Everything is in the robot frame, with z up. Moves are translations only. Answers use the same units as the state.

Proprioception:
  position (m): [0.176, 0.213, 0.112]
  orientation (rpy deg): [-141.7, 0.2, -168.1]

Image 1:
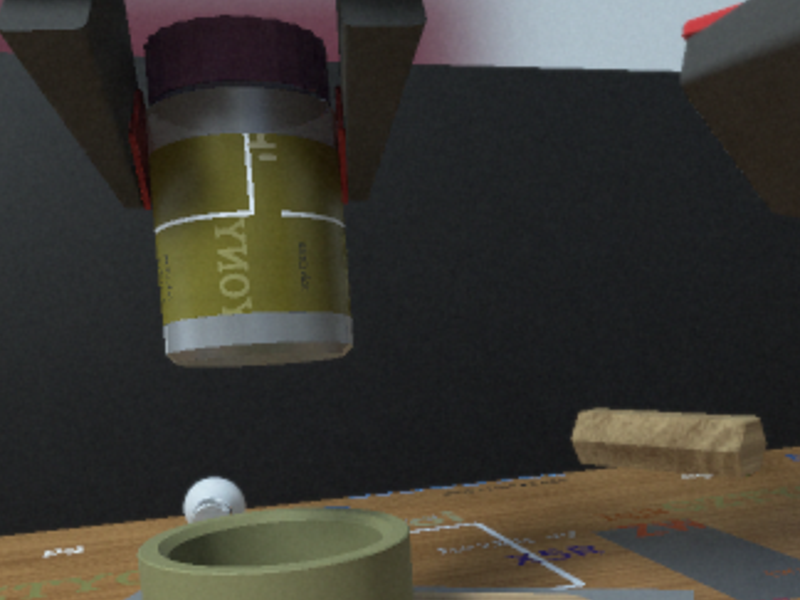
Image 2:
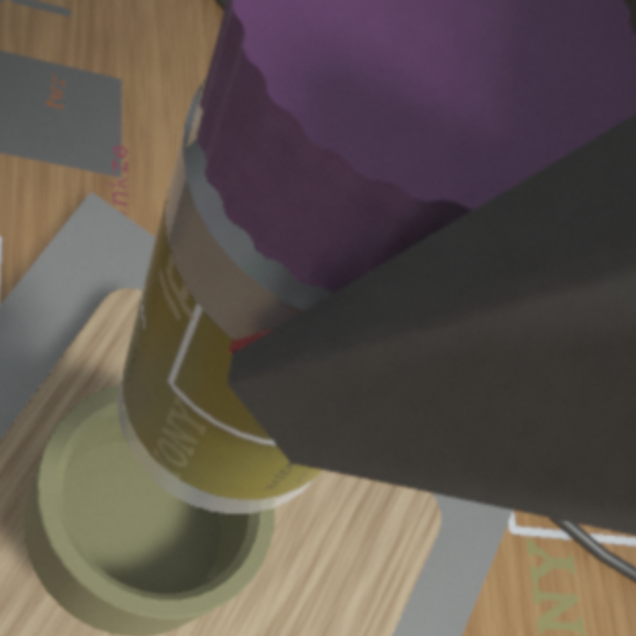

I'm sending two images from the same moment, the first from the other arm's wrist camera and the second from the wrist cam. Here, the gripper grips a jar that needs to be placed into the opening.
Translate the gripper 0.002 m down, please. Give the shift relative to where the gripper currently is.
[0.000, 0.000, -0.002]
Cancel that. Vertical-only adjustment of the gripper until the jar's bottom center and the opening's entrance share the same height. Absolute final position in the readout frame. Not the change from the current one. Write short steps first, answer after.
Now at [0.176, 0.213, 0.112]
Move by [0.000, 0.000, -0.039]
x: 0.176 + 0.000 = 0.176
y: 0.213 + 0.000 = 0.213
z: 0.112 - 0.039 = 0.073
Answer: [0.176, 0.213, 0.073]
